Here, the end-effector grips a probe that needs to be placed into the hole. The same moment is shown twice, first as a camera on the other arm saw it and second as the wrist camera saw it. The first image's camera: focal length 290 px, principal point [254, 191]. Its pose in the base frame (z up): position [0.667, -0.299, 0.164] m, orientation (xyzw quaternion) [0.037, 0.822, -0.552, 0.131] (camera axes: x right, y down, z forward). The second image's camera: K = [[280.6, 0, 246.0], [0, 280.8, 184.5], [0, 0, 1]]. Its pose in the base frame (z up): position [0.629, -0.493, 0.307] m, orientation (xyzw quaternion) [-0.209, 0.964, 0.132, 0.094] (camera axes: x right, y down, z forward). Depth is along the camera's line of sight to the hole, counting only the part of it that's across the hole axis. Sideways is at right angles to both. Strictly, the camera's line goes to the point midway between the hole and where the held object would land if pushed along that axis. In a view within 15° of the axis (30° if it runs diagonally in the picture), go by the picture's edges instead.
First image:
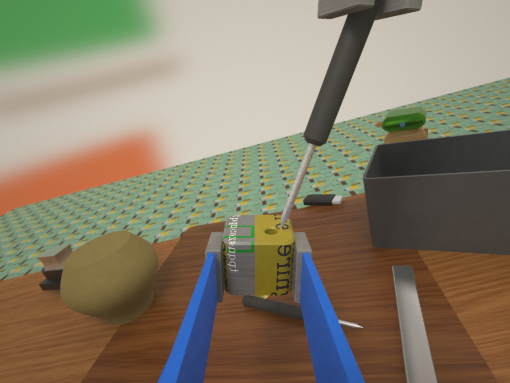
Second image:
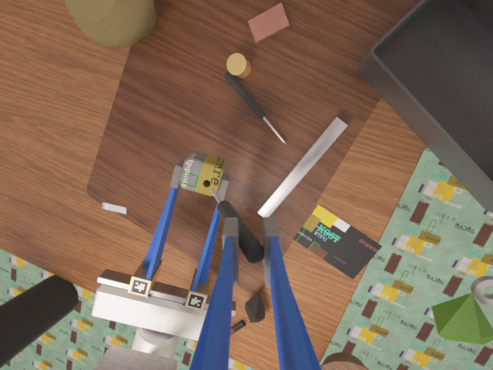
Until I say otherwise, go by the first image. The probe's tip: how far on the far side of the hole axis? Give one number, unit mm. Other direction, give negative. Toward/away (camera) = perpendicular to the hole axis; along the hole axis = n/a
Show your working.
The first image: tip at [280, 227], hole at [271, 230]
The second image: tip at [211, 188], hole at [206, 183]
Let g be the gap along the axis, d the offset away from the first image's camera, and s the offset to the right in the first image
s ≈ 4.5 mm
In the first image it looks 1.5 mm out along the axis: 0.86 g + 0.51 d - 0.01 s = 1.5
In the second image it looks 1.9 mm out along the axis: 0.34 g - 0.94 d - 0.03 s = 1.9
Solving: g = 2.5 mm, d = -1.2 mm
Answer: -1.2
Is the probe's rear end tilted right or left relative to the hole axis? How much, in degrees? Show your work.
Tip at [280, 227]
50 mm back along its center line: [322, 119]
If it were straight, that would be at [285, 113]
The difference has a component of 38.5 px right
At about 2.57 px/mm, that's 38.5 / 2.57 = 15.0 mm
Its rear end leans asin(15.0 / 50) = 17° that way, so its tip points left
Answer: 17 deg right
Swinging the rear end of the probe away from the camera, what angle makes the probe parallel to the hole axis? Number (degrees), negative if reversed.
-7
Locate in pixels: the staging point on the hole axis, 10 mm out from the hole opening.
[271, 211]
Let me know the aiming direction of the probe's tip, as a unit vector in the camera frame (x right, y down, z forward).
[-0.31, 0.91, 0.28]
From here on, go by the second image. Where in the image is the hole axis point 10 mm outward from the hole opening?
[205, 187]
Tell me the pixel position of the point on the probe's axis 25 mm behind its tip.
[218, 198]
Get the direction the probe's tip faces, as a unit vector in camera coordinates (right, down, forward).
[-0.32, -0.30, 0.90]
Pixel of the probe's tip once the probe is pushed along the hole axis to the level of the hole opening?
[211, 187]
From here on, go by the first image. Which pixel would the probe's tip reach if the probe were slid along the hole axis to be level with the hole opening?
[280, 232]
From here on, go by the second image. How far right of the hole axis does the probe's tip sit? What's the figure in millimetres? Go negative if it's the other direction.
+4.5
